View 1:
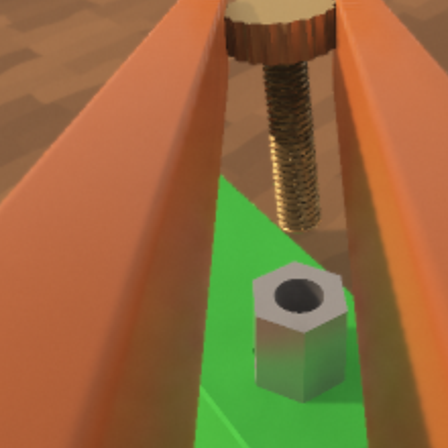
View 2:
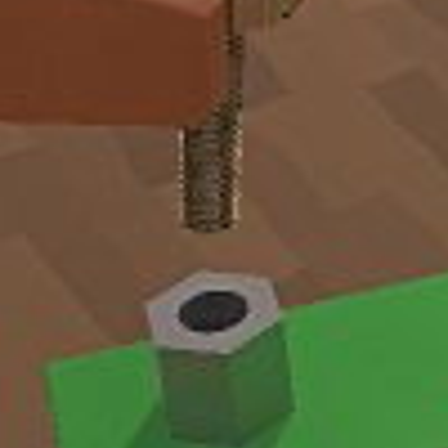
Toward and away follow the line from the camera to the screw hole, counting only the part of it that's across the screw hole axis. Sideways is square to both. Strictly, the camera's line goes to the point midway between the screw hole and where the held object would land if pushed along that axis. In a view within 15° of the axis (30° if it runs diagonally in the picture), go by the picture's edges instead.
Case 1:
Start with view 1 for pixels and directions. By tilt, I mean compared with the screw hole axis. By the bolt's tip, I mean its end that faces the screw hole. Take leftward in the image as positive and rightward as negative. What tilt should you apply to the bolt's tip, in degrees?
5.3°

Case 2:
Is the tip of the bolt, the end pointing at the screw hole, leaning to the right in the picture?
Yes

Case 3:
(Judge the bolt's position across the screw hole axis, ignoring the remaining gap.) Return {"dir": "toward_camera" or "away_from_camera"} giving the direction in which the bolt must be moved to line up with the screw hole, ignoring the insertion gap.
{"dir": "toward_camera"}

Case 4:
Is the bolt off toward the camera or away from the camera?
away from the camera

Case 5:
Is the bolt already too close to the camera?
No

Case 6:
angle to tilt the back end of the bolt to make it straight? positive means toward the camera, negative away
+6.1°

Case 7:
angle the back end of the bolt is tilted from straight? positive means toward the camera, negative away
-6.1°
